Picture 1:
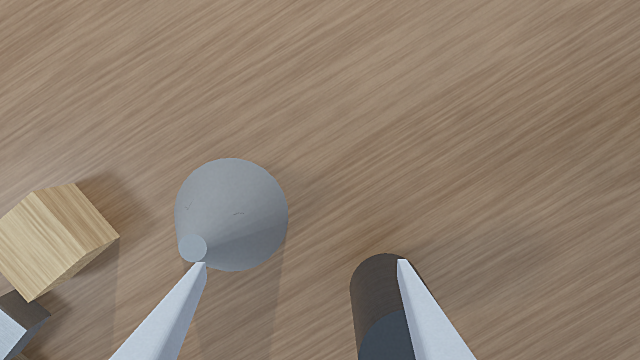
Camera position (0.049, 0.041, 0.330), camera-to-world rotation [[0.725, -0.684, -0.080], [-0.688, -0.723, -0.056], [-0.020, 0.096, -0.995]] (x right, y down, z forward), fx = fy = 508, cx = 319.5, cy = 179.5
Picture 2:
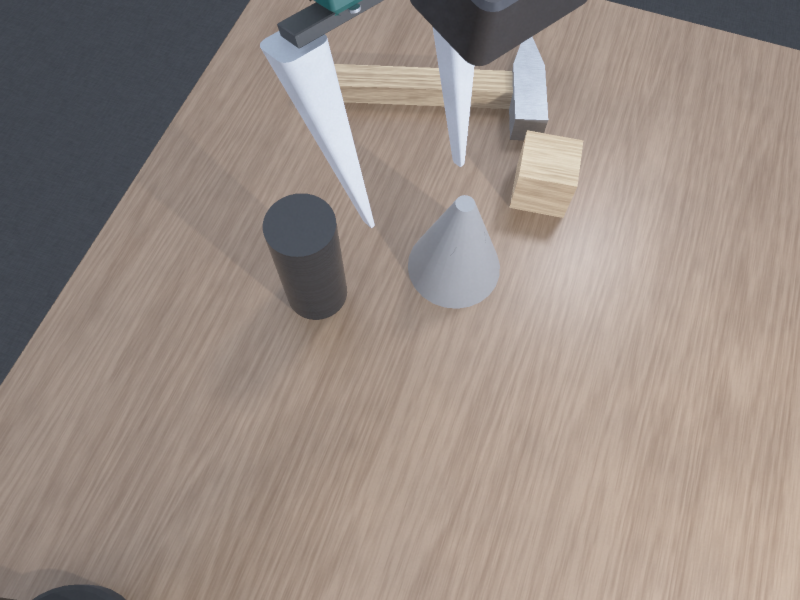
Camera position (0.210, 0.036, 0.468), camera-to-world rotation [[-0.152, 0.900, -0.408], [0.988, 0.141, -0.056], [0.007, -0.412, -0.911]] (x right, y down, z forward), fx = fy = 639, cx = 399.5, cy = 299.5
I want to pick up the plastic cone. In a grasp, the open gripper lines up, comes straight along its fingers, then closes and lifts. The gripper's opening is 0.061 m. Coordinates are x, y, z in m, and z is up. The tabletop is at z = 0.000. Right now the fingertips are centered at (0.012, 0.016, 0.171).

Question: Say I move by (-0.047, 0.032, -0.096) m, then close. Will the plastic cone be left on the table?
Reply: No

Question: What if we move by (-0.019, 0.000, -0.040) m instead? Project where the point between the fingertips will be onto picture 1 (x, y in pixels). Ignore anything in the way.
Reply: (273, 273)

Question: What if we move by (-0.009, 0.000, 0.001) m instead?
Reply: (281, 287)

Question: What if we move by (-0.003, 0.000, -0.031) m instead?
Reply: (300, 251)

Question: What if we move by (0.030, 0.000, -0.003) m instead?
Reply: (368, 204)

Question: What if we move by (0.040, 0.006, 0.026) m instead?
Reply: (390, 178)
